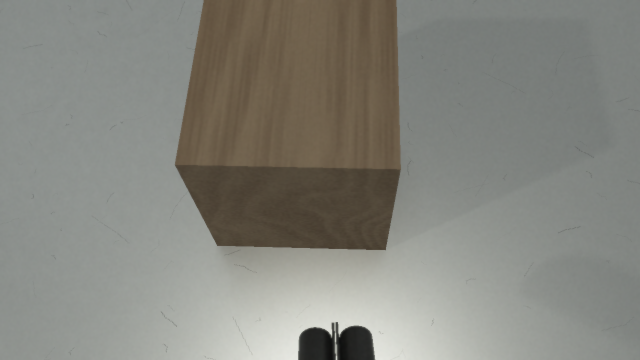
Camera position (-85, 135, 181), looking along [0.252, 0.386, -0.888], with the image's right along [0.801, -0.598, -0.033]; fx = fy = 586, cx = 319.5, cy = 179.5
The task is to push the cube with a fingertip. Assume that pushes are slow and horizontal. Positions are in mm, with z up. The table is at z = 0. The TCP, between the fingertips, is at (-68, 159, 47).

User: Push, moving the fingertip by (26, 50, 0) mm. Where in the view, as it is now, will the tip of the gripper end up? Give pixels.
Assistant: (298, 130)

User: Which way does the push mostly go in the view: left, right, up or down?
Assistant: up

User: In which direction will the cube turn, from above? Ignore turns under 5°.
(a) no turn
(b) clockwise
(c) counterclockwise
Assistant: a

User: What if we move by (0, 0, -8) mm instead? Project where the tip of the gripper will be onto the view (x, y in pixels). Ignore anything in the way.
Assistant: (335, 348)

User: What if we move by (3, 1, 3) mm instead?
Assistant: (340, 326)
